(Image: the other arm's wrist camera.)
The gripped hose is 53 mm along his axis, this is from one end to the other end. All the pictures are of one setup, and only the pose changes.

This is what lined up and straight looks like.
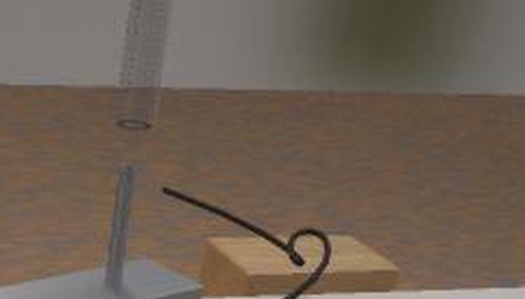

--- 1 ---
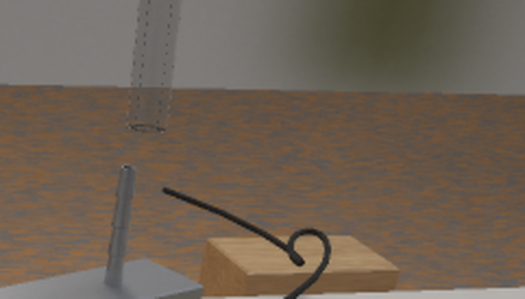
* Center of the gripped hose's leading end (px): [146, 128]

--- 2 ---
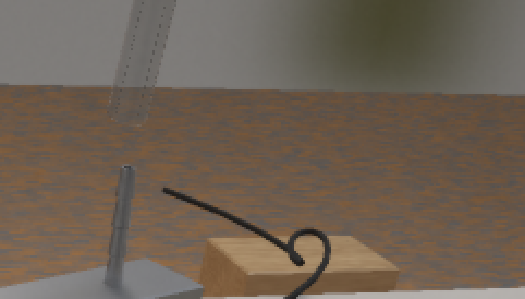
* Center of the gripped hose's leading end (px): [125, 117]

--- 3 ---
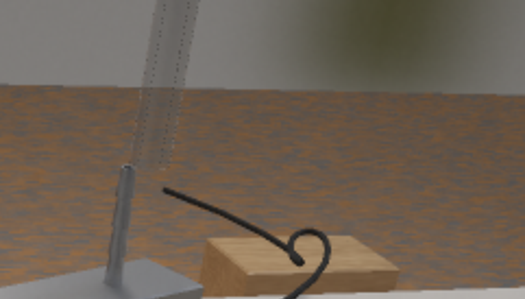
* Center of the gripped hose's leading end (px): [149, 164]
